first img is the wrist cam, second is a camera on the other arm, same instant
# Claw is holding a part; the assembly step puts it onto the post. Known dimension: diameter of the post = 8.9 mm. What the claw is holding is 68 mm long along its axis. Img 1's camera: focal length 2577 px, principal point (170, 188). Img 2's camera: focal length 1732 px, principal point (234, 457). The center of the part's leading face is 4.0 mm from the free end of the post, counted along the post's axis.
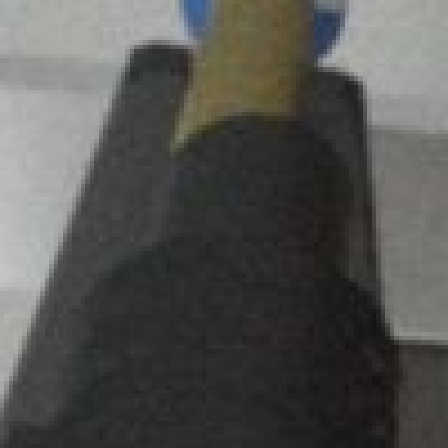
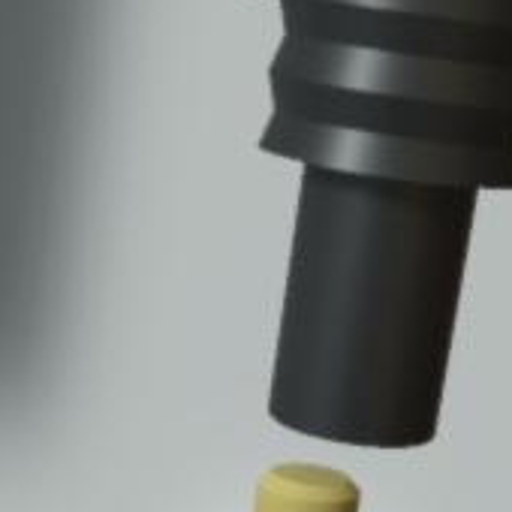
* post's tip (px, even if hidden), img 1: (221, 194)
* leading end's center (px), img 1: (258, 195)
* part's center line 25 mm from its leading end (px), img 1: (230, 397)
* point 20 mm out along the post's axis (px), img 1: (188, 345)
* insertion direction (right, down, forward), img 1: [0.13, -0.53, 0.84]
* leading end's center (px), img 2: (350, 424)
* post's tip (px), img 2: (310, 474)
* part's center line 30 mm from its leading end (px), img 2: (407, 71)
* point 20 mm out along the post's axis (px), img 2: (339, 241)
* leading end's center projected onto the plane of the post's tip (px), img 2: (345, 469)
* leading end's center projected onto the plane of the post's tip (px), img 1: (263, 167)
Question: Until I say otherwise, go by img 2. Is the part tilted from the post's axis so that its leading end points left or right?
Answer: left
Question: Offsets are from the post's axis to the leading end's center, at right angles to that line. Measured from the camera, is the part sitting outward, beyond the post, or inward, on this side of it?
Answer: Outward
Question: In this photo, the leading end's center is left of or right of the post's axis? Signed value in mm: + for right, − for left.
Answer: 3
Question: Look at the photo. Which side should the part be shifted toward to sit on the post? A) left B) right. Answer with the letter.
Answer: A
